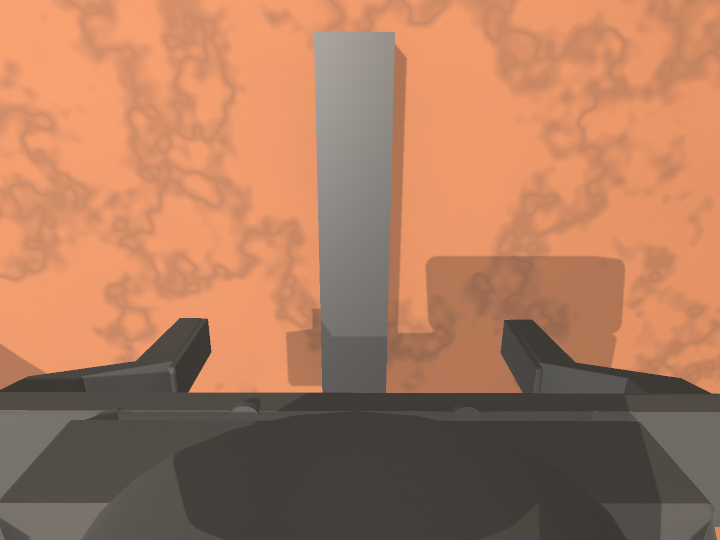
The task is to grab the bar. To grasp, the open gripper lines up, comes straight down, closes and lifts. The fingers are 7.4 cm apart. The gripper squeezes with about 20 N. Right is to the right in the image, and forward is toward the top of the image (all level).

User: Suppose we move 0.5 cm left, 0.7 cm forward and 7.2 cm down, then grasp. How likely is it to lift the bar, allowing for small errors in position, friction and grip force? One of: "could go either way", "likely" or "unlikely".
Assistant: could go either way
